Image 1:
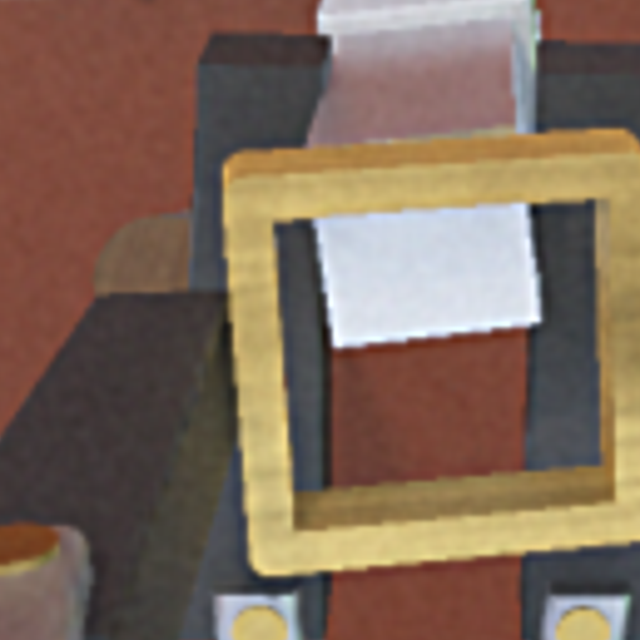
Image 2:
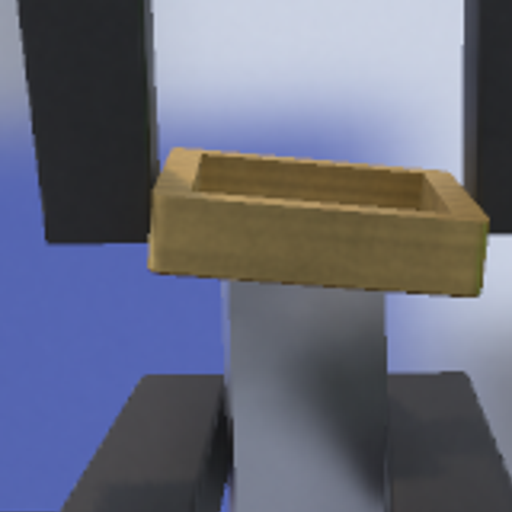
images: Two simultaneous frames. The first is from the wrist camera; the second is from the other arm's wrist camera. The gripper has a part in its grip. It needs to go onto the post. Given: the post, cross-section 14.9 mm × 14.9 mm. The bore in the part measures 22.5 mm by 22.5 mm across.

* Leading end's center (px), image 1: [441, 333]
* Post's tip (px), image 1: [424, 237]
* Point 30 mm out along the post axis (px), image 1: [408, 395]
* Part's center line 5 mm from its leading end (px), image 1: [447, 357]
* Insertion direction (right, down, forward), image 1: [-0.07, -0.29, 0.95]
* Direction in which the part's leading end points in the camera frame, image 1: [-0.18, -0.28, 0.94]
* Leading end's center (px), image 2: [311, 252]
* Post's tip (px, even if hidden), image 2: [299, 261]
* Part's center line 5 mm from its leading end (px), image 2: [316, 200]
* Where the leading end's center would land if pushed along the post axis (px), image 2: [312, 276]
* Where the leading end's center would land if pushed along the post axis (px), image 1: [442, 322]
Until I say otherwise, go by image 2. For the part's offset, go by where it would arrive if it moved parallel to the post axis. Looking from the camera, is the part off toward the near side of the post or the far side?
Near side
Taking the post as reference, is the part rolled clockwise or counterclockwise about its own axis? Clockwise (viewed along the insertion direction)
Clockwise
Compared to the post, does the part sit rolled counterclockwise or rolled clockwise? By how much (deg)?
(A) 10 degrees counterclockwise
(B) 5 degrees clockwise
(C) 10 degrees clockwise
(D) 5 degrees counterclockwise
B
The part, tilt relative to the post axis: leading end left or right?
Left
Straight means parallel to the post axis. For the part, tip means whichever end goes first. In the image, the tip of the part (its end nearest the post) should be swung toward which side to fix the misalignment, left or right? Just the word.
right
